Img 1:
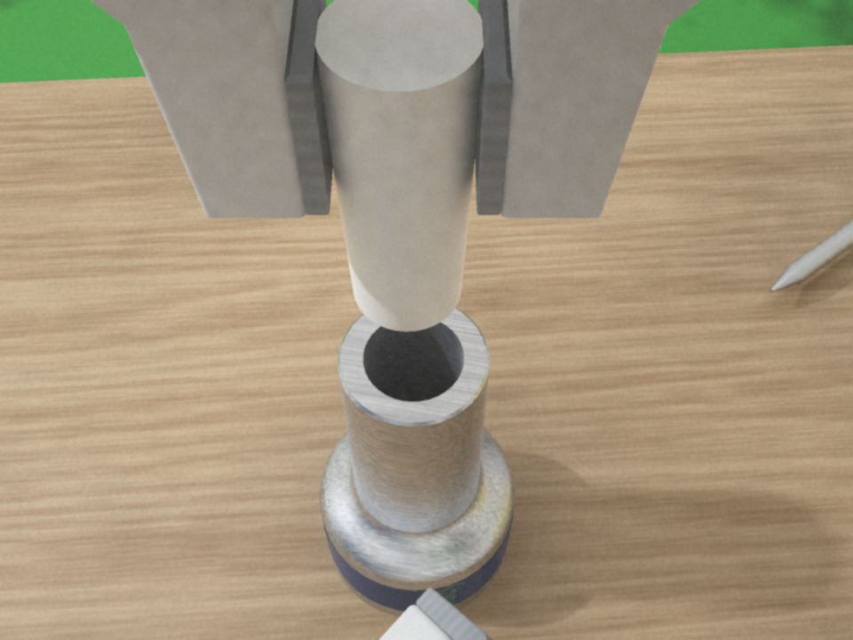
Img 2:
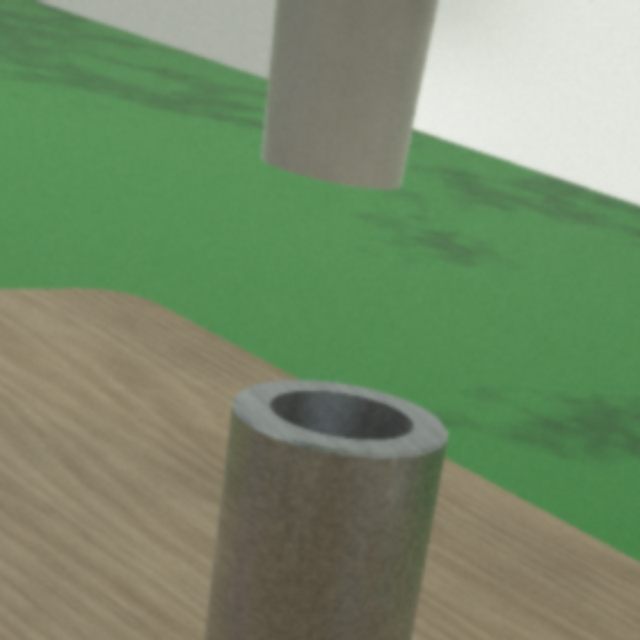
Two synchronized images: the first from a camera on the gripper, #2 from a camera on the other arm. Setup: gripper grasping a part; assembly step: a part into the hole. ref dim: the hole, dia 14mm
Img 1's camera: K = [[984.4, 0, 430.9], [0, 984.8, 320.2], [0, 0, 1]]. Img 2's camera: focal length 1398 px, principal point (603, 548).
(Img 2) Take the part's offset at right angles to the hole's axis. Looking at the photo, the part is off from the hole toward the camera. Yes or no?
Yes
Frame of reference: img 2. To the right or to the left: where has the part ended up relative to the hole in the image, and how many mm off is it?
To the left, 4 mm
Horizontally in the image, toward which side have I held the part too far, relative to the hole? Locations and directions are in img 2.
The left.
